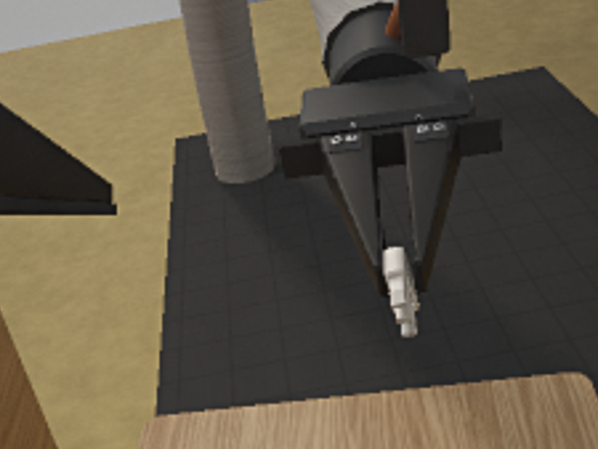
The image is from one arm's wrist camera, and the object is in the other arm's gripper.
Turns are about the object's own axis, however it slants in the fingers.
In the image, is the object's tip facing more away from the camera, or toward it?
Toward
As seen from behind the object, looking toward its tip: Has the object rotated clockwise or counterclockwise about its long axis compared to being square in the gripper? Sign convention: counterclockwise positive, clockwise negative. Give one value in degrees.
-9.6
